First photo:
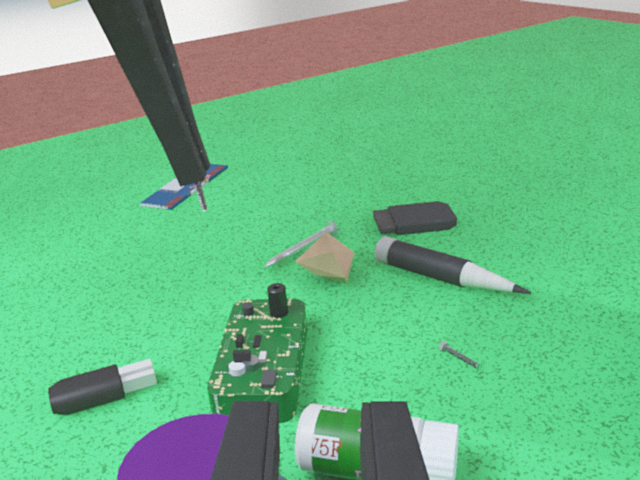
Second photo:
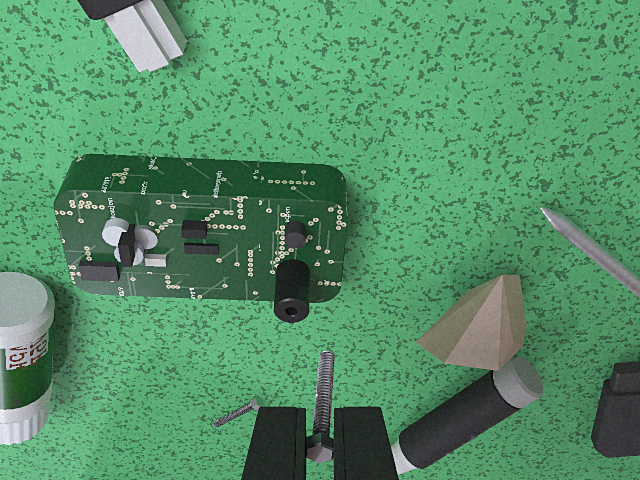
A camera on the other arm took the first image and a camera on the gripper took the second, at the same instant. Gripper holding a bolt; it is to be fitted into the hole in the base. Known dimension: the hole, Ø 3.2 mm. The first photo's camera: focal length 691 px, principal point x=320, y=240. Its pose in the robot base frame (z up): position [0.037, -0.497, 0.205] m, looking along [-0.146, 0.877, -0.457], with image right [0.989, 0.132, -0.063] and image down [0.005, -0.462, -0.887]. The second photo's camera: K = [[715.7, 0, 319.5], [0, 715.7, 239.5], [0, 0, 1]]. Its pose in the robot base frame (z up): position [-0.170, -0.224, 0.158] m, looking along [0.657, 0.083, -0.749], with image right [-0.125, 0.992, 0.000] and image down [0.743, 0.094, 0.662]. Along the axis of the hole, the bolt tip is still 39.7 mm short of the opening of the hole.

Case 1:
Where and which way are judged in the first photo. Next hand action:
Tilt the bolt's back end 5.4° to the right and 2.8° away from the viewer, pivoting on its tip. Move the bolt 29.0 mm to the right and 13.8 mm toward the viewer. Then slide it straight in.
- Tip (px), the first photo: x=204, y=209
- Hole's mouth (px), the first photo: x=276, y=287
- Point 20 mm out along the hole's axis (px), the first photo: x=272, y=251
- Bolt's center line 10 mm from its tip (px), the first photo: x=199, y=190
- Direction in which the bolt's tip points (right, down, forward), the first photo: [0.15, 0.85, 0.51]
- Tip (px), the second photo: x=327, y=355
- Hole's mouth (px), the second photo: x=291, y=311
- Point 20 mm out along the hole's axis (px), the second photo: x=288, y=373
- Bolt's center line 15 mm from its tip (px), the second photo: x=322, y=418
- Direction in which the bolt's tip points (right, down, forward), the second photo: [0.06, -0.60, 0.80]
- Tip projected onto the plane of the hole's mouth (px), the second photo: x=325, y=220
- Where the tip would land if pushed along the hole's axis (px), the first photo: x=215, y=281
